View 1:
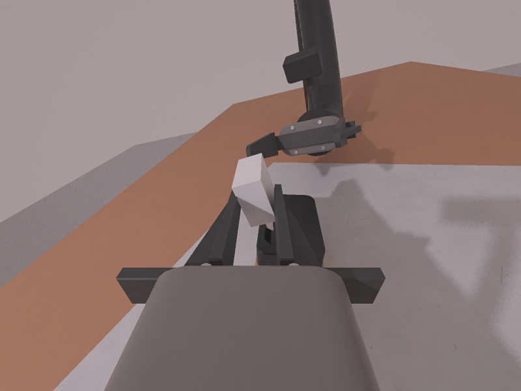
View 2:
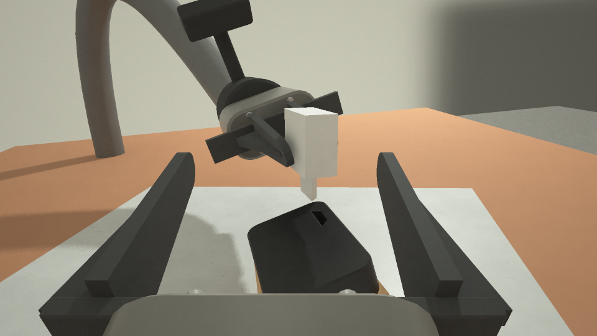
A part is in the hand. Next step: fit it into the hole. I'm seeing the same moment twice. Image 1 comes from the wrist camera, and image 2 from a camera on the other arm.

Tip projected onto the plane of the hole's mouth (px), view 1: [270, 235]
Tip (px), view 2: [309, 195]
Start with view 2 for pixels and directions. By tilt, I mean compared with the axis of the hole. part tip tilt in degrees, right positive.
-17
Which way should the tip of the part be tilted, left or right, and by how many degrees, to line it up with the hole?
Right, 17 degrees
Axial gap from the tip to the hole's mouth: 14.5 mm
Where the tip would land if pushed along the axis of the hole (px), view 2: [316, 215]
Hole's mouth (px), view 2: [319, 215]
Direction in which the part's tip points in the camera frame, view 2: [0.01, 0.97, 0.26]
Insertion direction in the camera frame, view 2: [0.29, 0.89, 0.35]
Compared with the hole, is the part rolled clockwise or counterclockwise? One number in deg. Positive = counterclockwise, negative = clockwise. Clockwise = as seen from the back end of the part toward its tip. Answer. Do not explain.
4
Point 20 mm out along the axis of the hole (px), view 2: [310, 187]
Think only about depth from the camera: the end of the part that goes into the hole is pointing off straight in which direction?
Toward the camera
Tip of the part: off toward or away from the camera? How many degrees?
Toward, 5°
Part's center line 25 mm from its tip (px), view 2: [309, 155]
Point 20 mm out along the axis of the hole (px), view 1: [268, 215]
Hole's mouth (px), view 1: [268, 233]
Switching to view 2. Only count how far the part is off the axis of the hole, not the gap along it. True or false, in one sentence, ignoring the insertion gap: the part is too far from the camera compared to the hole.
True, it is too far from the camera.
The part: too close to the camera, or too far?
Too far
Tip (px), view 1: [270, 222]
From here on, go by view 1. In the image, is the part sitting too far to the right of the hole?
Yes
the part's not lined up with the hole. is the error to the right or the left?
to the right
